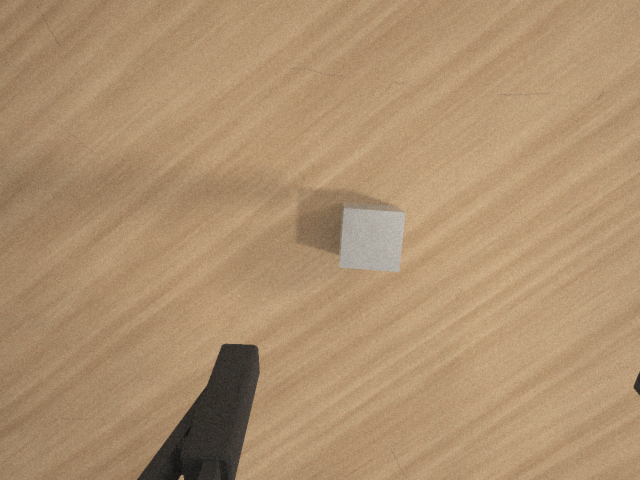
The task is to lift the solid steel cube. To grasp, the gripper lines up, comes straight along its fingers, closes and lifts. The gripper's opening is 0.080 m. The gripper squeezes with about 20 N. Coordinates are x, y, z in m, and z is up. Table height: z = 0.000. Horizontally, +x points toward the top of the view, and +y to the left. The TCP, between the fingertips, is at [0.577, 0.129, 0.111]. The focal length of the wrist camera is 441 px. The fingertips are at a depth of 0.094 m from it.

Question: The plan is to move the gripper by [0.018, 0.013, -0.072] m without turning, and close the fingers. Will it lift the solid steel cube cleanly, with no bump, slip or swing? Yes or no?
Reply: No

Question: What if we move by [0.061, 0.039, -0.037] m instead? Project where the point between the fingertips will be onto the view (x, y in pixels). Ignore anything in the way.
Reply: [278, 96]

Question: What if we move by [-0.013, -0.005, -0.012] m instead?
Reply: [452, 392]

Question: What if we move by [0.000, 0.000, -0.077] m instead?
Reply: [396, 274]

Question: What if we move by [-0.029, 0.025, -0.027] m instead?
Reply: [331, 415]
